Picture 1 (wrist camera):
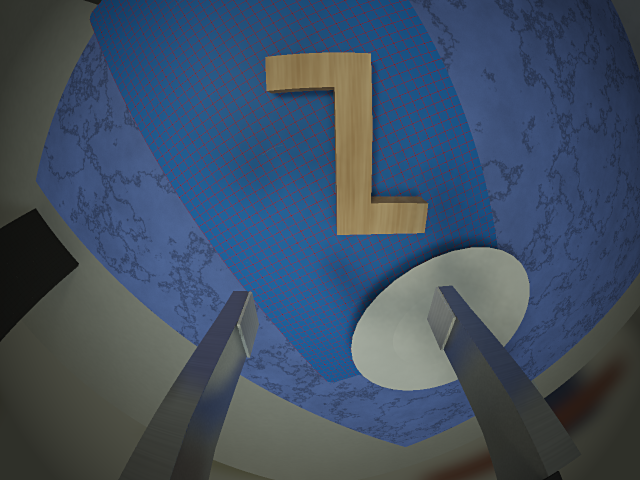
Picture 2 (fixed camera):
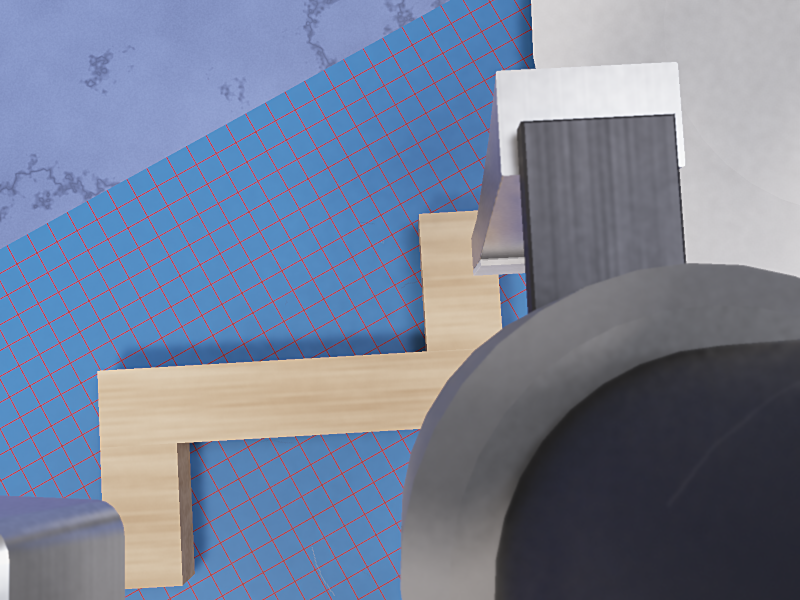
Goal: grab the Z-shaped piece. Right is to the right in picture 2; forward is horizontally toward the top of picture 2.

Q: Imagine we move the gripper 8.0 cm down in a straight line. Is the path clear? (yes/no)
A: yes
